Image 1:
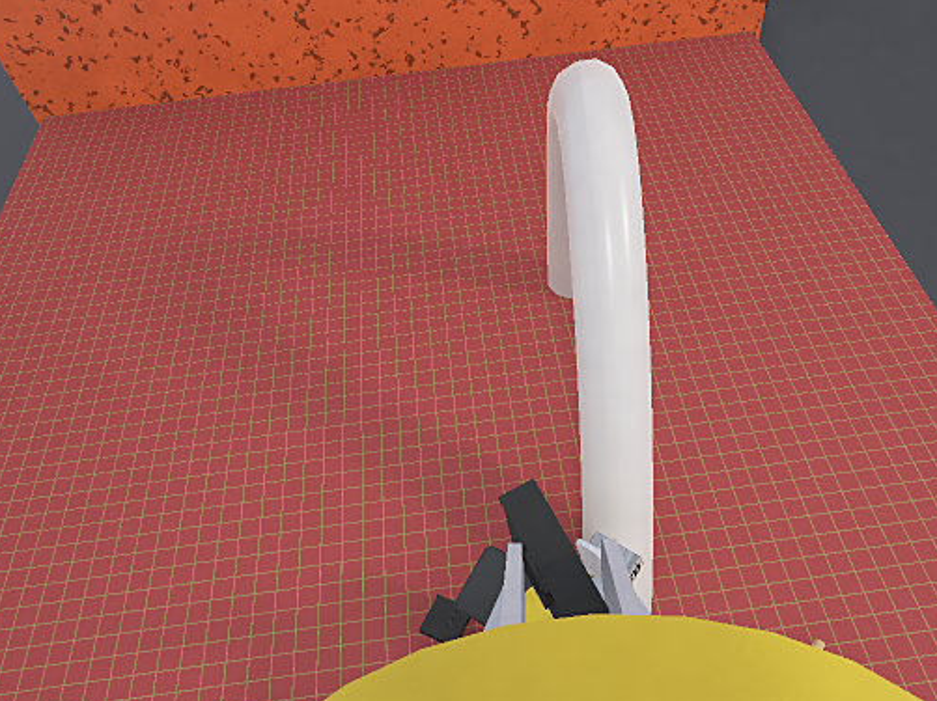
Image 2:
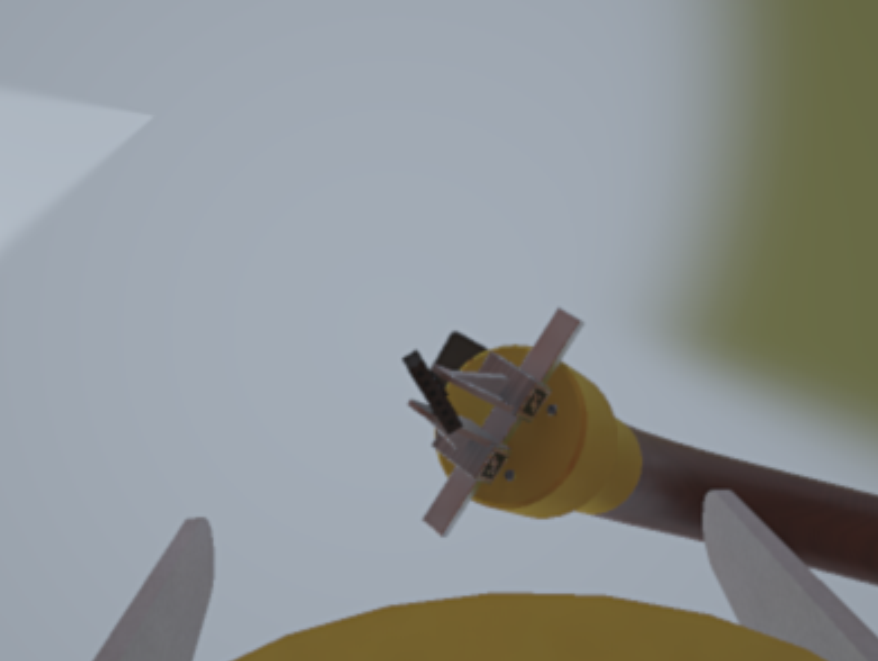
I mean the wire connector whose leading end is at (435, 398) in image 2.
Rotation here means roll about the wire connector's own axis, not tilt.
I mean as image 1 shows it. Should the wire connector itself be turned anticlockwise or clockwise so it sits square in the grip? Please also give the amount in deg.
26° clockwise
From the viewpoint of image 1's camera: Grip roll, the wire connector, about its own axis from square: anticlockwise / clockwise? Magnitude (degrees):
26° anticlockwise
